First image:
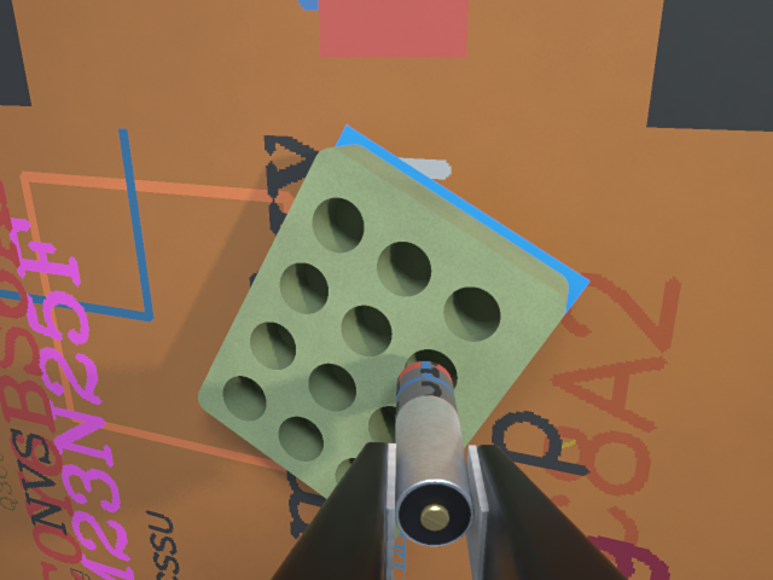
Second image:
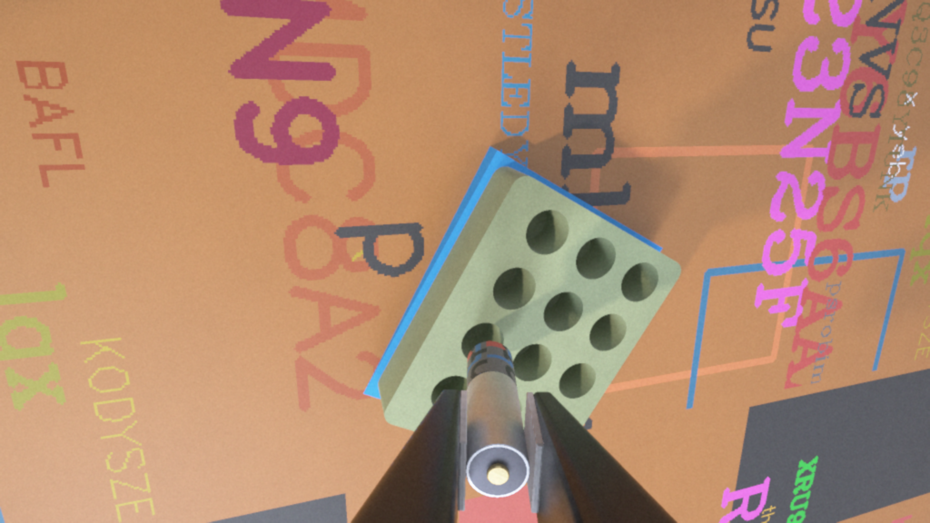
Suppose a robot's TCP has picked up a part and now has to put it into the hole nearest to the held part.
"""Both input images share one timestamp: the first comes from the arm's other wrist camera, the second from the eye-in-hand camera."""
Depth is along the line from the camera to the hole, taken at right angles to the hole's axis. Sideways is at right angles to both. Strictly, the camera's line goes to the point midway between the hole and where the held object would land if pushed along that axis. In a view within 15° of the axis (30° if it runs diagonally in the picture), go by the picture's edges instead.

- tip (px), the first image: [424, 386]
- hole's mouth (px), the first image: [430, 375]
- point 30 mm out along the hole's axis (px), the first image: [398, 427]
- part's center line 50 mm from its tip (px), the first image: [434, 515]
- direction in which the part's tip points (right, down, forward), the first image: [0.01, -0.30, 0.95]
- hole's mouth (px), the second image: [482, 342]
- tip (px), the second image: [489, 361]
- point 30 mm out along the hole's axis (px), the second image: [515, 393]
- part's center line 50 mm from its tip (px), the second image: [497, 472]
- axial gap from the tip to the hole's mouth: 9.6 mm
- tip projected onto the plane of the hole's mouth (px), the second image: [480, 346]
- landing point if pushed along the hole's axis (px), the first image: [433, 371]
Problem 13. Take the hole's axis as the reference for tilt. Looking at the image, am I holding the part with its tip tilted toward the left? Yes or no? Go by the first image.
Yes
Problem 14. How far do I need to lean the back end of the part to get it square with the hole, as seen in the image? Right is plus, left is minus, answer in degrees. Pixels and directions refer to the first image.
-16°
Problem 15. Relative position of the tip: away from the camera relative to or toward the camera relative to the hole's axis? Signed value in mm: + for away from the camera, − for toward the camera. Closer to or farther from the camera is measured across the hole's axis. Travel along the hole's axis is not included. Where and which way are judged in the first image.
-1.4
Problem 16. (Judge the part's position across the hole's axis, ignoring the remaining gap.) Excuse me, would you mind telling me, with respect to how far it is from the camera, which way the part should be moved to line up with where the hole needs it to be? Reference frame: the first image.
Farther from the camera
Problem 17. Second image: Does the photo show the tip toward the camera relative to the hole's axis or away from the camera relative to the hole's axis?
away
